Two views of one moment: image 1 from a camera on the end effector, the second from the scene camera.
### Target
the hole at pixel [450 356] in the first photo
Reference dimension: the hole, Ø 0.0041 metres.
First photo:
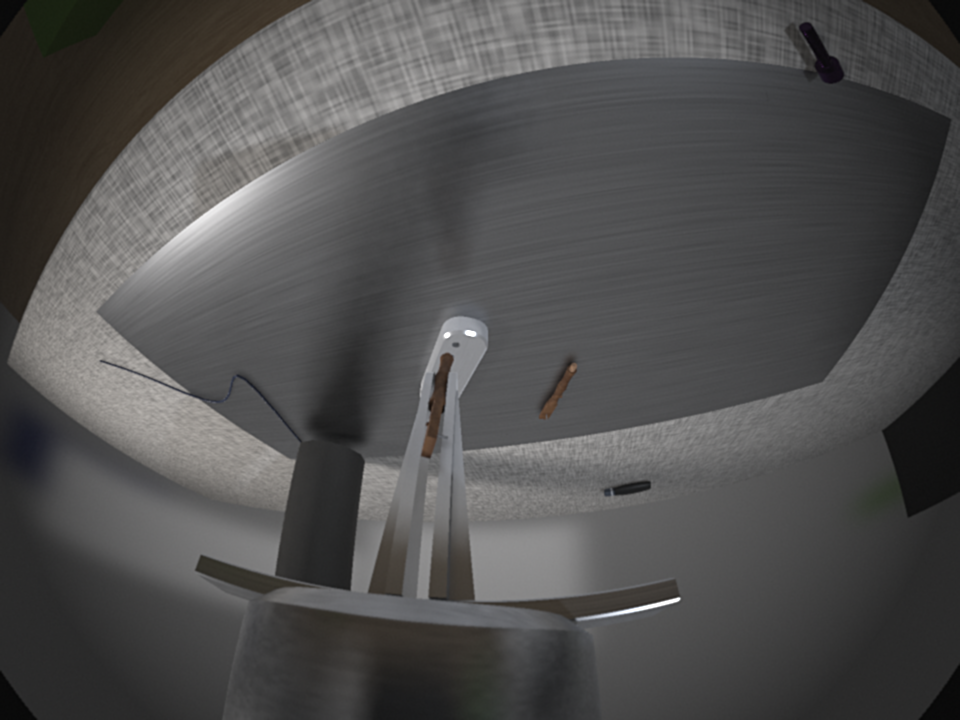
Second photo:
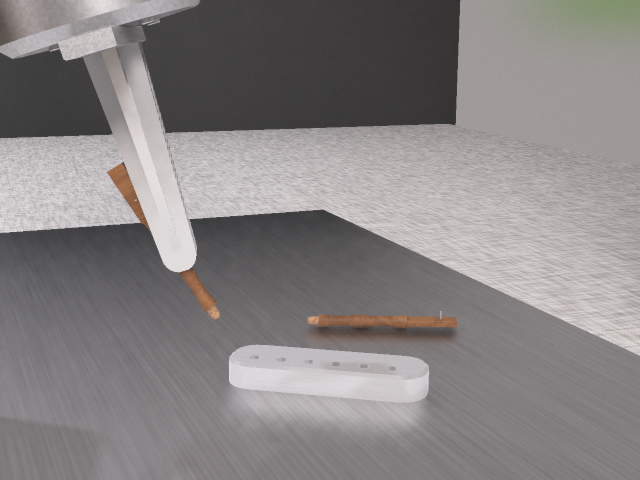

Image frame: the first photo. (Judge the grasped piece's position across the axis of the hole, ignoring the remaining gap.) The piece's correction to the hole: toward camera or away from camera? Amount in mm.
Away from camera, 23.4 mm.

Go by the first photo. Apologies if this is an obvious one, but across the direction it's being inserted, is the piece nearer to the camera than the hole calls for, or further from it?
nearer

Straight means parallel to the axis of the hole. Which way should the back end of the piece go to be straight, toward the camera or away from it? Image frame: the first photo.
Away from the camera, by 32°.

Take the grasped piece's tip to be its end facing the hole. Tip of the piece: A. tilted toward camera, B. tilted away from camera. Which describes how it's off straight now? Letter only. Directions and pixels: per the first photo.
B

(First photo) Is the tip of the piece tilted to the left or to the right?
The tip is tilted to the right.

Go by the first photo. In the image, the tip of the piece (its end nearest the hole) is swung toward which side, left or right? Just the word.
right

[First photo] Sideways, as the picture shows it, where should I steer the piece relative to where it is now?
Further right

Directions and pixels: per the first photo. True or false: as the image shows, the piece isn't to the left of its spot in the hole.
False
